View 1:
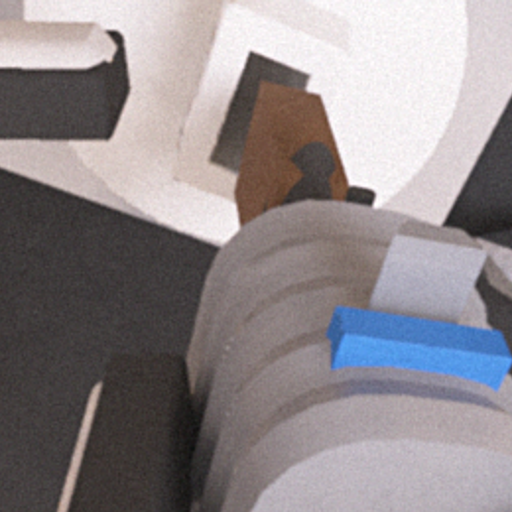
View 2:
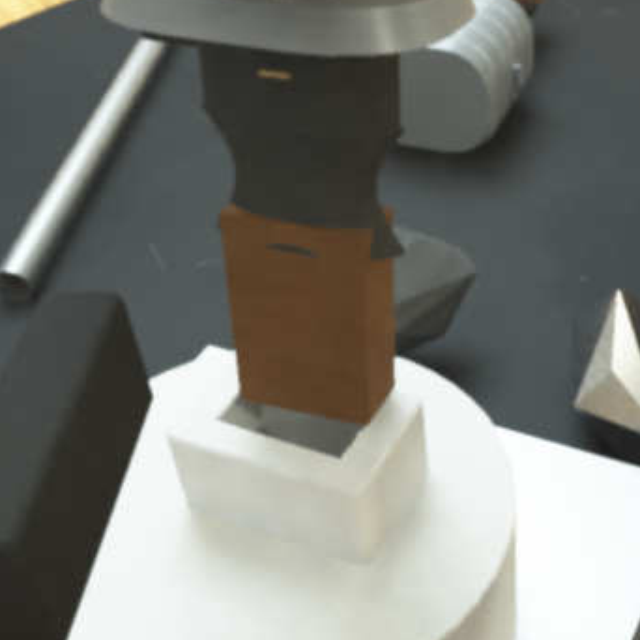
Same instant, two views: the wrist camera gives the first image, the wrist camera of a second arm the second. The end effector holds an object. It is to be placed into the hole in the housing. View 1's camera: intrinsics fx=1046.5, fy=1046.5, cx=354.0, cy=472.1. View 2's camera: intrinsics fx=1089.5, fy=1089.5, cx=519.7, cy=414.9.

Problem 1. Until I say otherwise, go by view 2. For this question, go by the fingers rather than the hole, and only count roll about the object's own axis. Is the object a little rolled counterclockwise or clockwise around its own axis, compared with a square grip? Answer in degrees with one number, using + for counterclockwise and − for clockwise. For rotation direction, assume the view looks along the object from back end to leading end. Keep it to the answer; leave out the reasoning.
-17
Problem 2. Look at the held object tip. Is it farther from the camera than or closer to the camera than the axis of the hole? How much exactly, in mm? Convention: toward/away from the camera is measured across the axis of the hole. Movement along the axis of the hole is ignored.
1.5 mm farther
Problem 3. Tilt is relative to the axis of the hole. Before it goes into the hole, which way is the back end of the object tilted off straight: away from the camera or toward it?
The back end is tilted 8° away from the camera.
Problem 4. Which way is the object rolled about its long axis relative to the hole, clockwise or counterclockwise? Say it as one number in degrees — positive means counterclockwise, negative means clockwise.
6
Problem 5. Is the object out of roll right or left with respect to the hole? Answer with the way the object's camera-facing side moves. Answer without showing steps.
right
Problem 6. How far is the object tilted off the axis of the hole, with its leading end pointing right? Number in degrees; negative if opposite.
-5
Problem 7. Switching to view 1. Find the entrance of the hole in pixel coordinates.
(258, 120)
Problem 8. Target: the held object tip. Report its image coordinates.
(275, 141)
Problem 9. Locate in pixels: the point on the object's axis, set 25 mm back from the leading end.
(300, 246)
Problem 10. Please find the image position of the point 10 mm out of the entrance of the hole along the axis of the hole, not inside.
(253, 154)
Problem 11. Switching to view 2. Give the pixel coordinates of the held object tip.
(318, 396)
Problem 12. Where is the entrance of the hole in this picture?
(295, 414)
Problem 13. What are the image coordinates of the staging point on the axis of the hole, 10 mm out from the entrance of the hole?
(281, 347)
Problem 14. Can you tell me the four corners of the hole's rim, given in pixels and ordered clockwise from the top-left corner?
(254, 375), (374, 410), (339, 456), (215, 418)
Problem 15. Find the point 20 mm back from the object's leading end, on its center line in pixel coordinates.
(308, 237)
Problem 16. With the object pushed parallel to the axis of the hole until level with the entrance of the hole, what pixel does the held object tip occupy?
(319, 401)
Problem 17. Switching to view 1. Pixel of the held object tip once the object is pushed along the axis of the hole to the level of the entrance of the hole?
(275, 139)
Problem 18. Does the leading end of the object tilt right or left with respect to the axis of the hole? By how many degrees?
9° left
